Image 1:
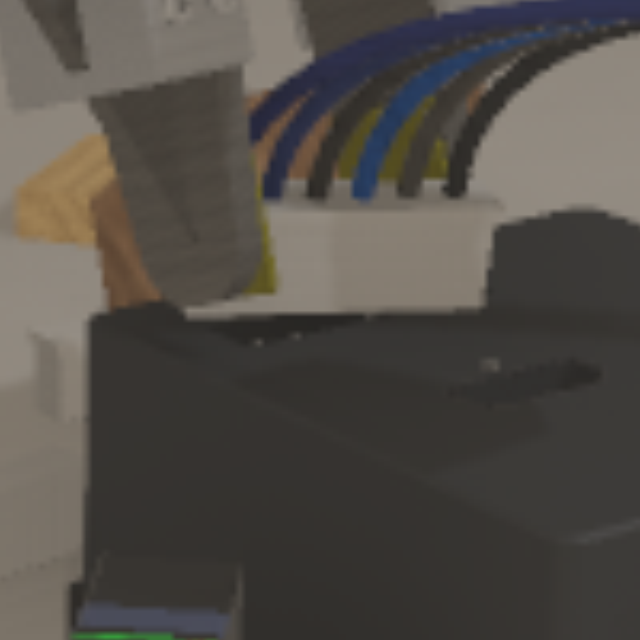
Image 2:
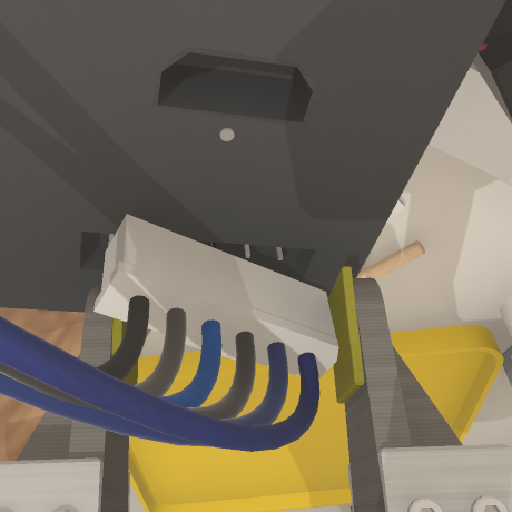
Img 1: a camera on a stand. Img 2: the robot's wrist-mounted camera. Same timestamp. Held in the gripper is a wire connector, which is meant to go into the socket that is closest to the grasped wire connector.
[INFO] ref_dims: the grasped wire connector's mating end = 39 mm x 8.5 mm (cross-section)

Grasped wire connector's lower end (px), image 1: [324, 300]
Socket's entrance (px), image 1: [352, 308]
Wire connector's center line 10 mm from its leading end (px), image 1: [334, 227]
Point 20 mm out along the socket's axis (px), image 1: [359, 157]
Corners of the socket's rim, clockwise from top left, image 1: [204, 327], [449, 272], [496, 290], [249, 347]
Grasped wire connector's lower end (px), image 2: [220, 271]
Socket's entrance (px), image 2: [198, 259]
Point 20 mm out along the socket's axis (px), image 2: [203, 358]
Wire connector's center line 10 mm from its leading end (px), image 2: [225, 312]
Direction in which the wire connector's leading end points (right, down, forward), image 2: [-0.08, -0.66, 0.75]
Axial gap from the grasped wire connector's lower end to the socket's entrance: 1.7 mm
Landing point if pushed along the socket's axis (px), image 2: [220, 263]
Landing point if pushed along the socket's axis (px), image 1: [323, 313]

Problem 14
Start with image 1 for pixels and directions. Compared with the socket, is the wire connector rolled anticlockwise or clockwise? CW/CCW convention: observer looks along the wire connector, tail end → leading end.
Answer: Clockwise

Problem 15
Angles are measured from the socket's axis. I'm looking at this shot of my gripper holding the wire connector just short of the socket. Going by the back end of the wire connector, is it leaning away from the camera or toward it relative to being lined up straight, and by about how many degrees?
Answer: Toward the camera, 6°

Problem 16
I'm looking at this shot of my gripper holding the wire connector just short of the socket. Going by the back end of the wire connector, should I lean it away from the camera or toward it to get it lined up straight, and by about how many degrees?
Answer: Away from the camera, 6°

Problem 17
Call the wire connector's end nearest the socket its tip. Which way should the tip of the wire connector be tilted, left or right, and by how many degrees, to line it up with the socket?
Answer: Right, 5 degrees

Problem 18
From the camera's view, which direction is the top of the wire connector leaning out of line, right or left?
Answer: Right

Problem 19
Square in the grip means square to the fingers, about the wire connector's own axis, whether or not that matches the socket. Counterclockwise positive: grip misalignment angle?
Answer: -31°

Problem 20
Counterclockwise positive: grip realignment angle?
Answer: +31°

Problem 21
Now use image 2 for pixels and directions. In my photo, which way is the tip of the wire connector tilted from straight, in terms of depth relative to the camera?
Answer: Away from the camera

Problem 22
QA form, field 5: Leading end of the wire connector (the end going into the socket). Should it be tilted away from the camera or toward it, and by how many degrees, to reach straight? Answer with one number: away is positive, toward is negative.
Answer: -8°
